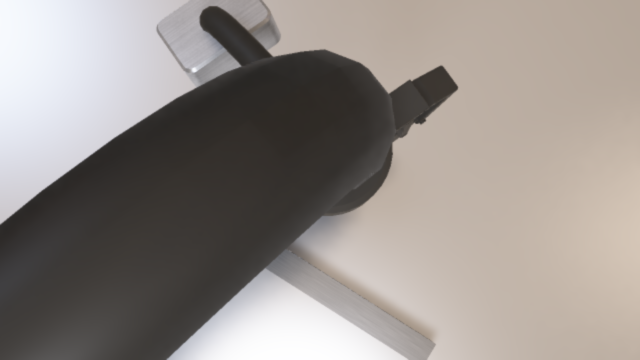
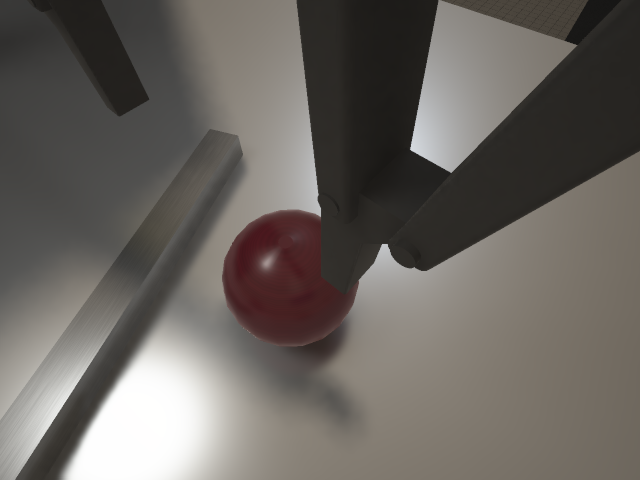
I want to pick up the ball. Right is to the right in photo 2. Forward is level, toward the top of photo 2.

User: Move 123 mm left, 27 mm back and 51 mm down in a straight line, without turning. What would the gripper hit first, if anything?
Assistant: Nothing
